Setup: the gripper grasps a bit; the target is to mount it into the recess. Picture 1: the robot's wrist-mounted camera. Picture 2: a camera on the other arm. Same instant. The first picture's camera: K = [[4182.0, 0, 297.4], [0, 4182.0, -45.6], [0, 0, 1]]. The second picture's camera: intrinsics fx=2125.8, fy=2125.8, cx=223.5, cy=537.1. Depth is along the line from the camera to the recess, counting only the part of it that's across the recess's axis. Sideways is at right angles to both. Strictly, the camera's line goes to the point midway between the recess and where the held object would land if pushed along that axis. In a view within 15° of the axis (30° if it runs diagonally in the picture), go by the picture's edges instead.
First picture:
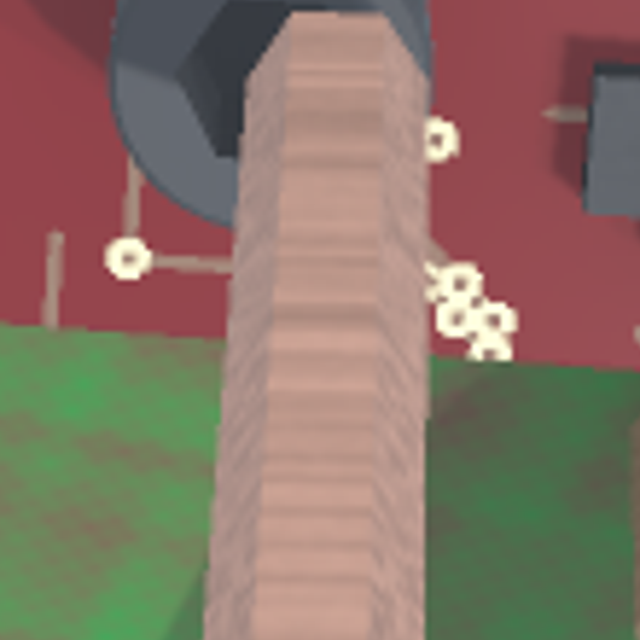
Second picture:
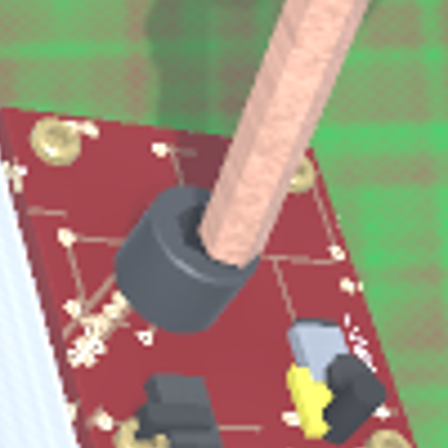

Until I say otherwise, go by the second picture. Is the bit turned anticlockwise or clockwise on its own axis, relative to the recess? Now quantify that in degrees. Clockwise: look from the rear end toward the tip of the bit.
5° anticlockwise
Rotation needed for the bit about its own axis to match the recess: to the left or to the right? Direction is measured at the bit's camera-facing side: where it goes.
Left
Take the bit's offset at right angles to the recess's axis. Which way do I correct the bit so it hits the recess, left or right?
left
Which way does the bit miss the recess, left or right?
right
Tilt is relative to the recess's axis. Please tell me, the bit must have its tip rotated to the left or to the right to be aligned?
To the left.
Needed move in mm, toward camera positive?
-1 mm
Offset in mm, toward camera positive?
1 mm
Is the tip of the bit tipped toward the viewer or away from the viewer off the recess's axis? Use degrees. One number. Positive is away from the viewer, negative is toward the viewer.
10
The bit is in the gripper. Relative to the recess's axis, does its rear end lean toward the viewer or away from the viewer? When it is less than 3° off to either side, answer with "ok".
Toward
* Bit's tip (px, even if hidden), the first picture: x=337, y=75
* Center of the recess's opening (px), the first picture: x=270, y=81
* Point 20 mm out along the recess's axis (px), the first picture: x=267, y=231
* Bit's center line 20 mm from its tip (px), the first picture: x=326, y=343
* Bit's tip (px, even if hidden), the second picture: x=229, y=242
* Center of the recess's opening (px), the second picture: x=207, y=232
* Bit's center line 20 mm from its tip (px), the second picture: x=276, y=126
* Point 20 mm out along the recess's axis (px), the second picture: x=293, y=120
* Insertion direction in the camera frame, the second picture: [-0.47, 0.50, 0.73]
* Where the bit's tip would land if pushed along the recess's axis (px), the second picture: x=221, y=253
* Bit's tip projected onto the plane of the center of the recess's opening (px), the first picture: x=337, y=62
